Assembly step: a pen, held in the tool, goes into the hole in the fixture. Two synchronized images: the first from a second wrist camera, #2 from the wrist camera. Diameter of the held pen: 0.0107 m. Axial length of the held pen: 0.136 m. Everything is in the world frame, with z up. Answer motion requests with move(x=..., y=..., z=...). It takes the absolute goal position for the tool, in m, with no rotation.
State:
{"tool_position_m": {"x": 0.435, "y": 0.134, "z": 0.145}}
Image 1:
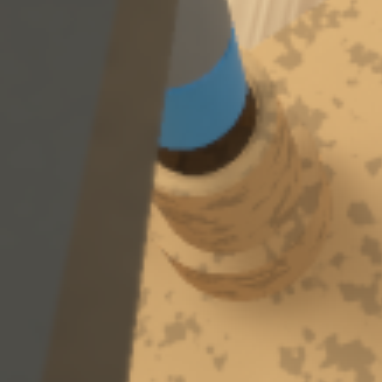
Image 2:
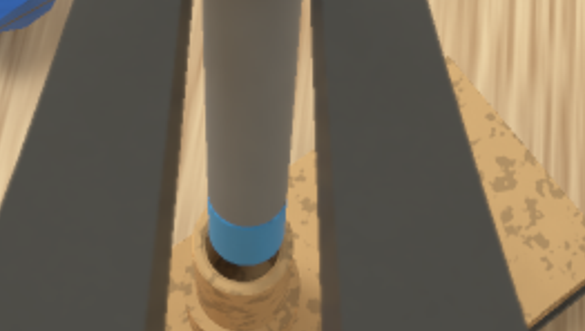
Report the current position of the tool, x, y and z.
{"x": 0.435, "y": 0.134, "z": 0.145}
